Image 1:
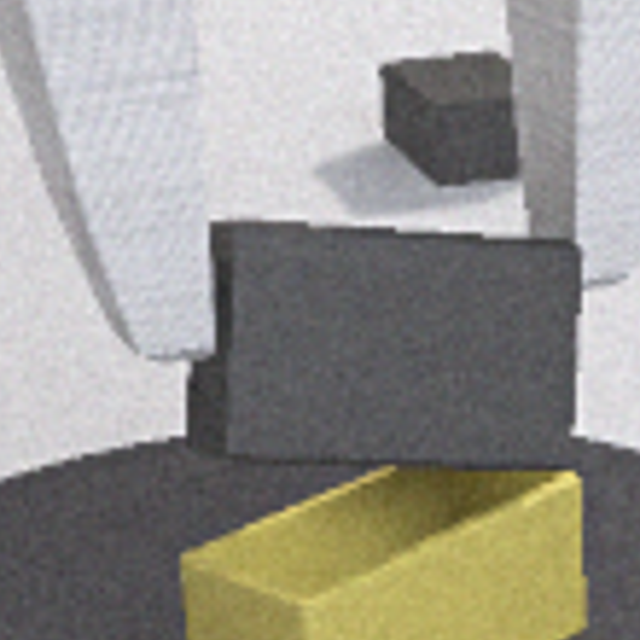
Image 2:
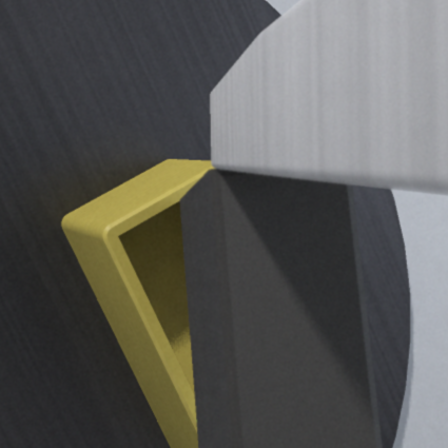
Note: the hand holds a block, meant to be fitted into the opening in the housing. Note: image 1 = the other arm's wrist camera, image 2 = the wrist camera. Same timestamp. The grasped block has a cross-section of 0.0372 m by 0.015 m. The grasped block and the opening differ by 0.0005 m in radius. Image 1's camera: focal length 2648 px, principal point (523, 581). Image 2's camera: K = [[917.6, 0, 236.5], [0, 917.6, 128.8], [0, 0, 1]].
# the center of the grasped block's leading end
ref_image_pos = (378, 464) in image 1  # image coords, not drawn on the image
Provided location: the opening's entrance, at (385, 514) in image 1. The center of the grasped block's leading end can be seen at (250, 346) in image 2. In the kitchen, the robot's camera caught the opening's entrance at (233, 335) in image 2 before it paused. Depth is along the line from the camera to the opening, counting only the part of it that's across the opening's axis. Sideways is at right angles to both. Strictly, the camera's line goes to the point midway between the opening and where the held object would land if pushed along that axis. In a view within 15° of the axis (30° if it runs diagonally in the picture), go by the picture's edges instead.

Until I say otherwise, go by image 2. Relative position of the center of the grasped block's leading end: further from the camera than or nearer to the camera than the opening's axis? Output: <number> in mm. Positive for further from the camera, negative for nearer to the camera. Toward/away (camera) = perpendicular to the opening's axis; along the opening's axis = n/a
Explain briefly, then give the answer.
Image 2: leading end at (250, 346), opening at (233, 335)
Image 1: leading end at (378, 464), opening at (385, 514)
Let g be the gap along the axis, d the offset away from image 2's camera, and s the offset downward in image 2
s ≈ 0.4 mm
In image 2 it looks 2.4 mm out along the axis: 0.49 g + 0.87 d = 2.4
In image 1 it looks 5.2 mm out along the axis: 0.92 g - 0.38 d + 0.05 s = 5.2
Solving: g = 5.5 mm, d = -0.3 mm
So: -0.3
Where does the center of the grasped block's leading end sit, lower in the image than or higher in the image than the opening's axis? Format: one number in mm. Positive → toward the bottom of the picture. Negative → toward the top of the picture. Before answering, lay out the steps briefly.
Leading end at (250, 346), opening at (233, 335)
Gap along the axis ≈ 5.5 mm
Pushed straight in, it lands at (230, 337)
Its miss has a component of 3.2 px toward the bottom of the picture
Scale that way ≈ 7.95 px/mm
Offset = 3.2 / 7.95 = 0.4 mm
So: 0.4
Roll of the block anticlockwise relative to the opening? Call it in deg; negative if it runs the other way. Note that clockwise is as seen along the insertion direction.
-25
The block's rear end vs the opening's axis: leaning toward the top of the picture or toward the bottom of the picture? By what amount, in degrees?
4° up
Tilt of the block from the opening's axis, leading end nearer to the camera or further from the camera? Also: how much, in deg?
19° further
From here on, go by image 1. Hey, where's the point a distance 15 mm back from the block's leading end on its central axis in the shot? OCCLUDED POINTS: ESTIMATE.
(385, 318)
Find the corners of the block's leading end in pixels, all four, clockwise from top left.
(195, 455), (511, 464), (560, 472), (232, 463)
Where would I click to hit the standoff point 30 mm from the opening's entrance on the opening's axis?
(367, 236)
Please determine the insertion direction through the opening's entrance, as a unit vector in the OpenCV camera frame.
[0.04, 0.91, 0.41]
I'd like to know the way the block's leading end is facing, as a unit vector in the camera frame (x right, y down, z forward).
[-0.05, 0.99, 0.09]
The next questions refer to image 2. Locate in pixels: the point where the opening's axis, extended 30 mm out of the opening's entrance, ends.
(369, 392)
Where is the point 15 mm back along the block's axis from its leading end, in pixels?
(279, 348)
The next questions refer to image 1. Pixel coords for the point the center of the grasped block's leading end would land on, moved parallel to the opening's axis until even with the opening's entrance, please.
(381, 513)
